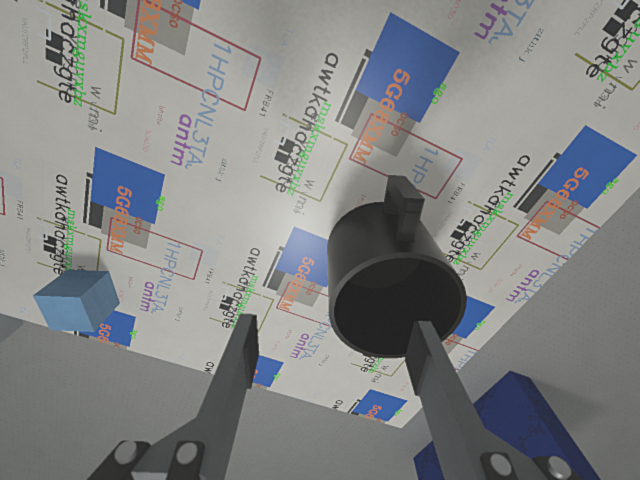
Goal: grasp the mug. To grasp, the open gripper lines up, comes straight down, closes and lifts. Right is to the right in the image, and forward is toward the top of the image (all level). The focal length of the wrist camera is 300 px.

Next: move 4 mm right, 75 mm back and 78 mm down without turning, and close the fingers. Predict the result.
A finger hits the mug on the way in.

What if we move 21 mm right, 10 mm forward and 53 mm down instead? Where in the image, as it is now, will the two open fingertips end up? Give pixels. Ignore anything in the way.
(310, 251) and (424, 256)

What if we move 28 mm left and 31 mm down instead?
(216, 289) and (341, 294)

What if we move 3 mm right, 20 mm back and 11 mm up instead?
(265, 389) and (416, 395)

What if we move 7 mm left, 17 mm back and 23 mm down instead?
(255, 325) and (379, 331)

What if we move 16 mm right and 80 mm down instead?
(304, 244) and (402, 249)

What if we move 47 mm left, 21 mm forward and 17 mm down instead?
(156, 271) and (301, 277)

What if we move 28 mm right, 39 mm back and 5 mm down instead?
(322, 384) and (450, 389)

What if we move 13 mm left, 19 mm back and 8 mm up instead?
(230, 380) and (378, 386)
